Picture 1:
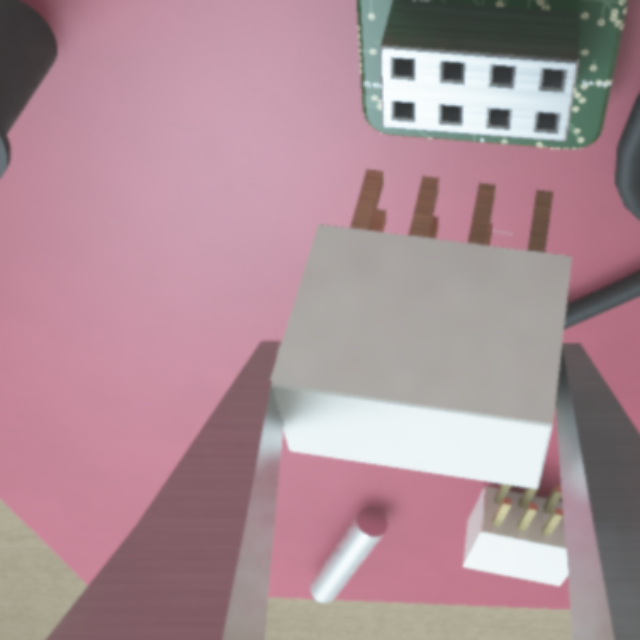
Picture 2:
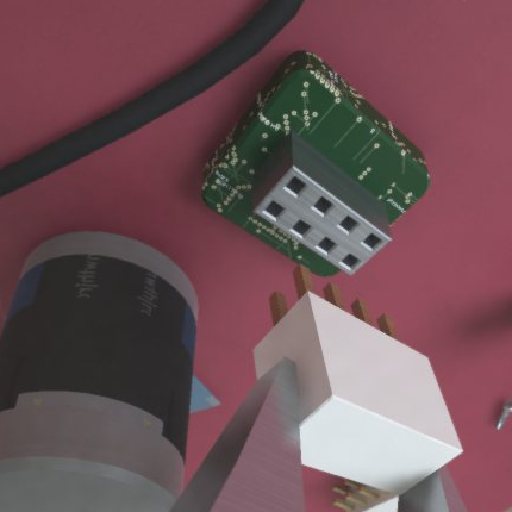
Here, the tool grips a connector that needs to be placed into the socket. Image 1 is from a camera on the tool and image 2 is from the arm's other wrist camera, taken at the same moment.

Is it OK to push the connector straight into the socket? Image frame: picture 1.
No. Swing the connector's back end 3° to the right and 7° toward the viewer, pivoting on its leading end. Then slide it straight in.
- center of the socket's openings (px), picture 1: [475, 96]
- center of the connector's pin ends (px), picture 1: [458, 205]
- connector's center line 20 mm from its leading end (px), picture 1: [435, 317]
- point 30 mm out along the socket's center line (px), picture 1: [458, 220]
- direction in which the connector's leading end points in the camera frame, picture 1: [0.17, -0.84, 0.51]
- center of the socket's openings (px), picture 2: [324, 227]
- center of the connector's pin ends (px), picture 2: [332, 308]
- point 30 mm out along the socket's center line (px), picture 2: [332, 317]
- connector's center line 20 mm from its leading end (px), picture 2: [350, 376]
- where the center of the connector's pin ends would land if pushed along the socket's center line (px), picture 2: [325, 227]
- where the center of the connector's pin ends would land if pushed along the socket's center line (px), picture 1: [474, 95]
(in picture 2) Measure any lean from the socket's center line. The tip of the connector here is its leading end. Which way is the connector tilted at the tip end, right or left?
Left
